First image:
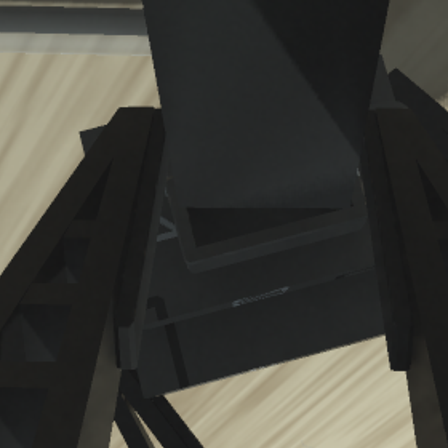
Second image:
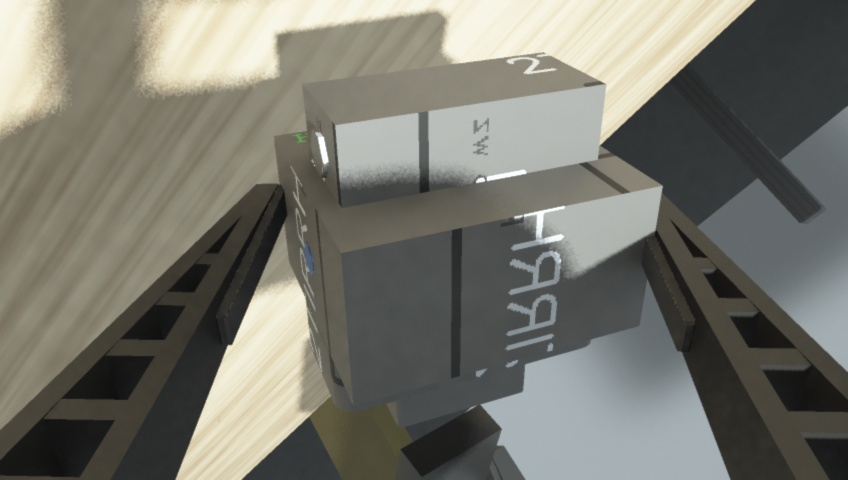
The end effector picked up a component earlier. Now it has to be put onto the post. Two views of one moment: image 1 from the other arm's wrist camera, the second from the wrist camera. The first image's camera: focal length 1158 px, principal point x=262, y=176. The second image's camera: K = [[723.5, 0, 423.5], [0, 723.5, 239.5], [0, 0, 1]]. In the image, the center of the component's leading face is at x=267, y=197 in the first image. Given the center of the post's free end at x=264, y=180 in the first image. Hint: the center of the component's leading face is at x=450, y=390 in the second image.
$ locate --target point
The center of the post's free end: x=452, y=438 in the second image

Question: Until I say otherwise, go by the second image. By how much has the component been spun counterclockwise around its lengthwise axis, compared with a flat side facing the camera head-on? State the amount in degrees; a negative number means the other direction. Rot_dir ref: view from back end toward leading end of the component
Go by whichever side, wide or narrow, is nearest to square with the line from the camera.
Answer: 24
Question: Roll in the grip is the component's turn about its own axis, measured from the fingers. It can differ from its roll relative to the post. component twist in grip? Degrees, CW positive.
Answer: -24°
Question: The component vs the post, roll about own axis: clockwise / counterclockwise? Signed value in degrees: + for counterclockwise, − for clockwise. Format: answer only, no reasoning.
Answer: -15
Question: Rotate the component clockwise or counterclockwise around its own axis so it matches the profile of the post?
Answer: counterclockwise
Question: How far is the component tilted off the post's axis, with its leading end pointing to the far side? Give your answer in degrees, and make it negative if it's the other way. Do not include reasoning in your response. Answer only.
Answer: -9
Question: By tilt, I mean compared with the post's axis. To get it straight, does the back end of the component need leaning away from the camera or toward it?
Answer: Toward the camera
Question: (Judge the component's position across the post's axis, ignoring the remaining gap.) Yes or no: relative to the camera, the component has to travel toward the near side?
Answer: Yes
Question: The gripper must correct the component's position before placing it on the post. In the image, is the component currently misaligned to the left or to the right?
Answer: To the left
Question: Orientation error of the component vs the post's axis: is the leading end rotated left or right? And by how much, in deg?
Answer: right, 9 deg
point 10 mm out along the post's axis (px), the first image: x=264, y=212
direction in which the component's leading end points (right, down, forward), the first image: [0.00, -0.18, -0.98]
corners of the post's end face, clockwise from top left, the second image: x=400, y=449, x=479, y=404, x=502, y=428, x=421, y=477
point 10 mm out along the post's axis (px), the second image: x=460, y=406
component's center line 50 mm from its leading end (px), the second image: x=452, y=125
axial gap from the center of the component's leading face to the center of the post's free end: 11.9 mm
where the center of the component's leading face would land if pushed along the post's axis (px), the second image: x=441, y=428
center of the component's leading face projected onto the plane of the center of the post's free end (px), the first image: x=267, y=158
